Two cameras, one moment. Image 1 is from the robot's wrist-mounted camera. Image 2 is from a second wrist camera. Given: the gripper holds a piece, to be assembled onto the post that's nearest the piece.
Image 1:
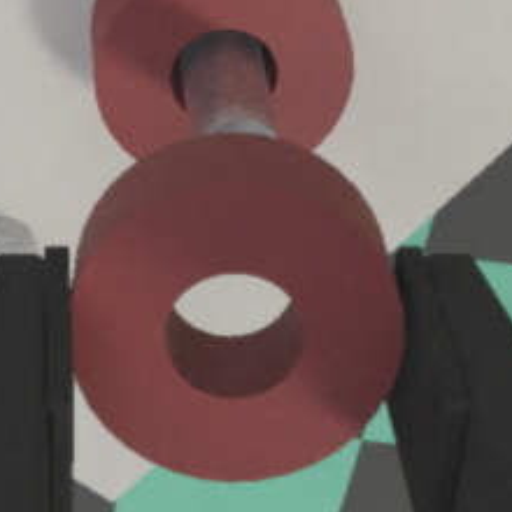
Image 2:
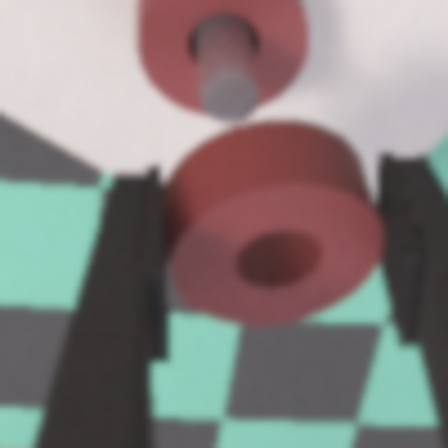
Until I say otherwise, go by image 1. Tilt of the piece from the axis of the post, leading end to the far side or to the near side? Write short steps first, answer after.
If it were straight, the piece would be seen about 36° from end-on
It's seen about 25° from end-on
Its rear end leans 36 - 25 = 11° to the near side, so its leading end points to the far side
So: Far side

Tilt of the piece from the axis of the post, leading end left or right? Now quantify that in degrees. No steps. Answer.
Right, 2 deg

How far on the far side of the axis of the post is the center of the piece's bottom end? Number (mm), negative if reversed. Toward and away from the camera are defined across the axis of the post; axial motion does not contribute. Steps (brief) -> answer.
Image 1: leading end at (230, 277), post at (239, 159)
Image 2: leading end at (264, 192), post at (230, 98)
Let g be the gap along the axis, d the offset away from image 1's camera, and s the offset to the right in image 1
s ≈ -2.6 mm
In image 1 it looks 9.7 mm out along the axis: 0.54 g + 0.84 d + 0.01 s = 9.7
In image 2 it looks 12.4 mm out along the axis: 0.53 g - 0.84 d + 0.1 s = 12.4
Solving: g = 20.9 mm, d = -1.9 mm
So: -1.9

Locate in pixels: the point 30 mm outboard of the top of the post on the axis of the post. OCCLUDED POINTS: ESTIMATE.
(275, 355)

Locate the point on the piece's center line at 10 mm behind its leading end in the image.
(233, 330)

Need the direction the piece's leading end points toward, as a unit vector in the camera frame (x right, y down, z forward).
[0.08, -0.38, 0.92]

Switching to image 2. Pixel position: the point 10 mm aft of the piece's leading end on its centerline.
(277, 251)

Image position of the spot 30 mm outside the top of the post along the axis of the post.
(246, 229)

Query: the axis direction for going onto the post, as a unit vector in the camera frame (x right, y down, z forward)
[0.00, -0.55, 0.83]

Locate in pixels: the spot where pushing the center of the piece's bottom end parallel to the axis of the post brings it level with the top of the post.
(251, 105)

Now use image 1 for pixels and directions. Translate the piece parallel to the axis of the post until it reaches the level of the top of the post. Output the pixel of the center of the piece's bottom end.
(209, 147)

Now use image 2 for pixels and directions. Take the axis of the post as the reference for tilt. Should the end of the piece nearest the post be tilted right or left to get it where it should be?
right
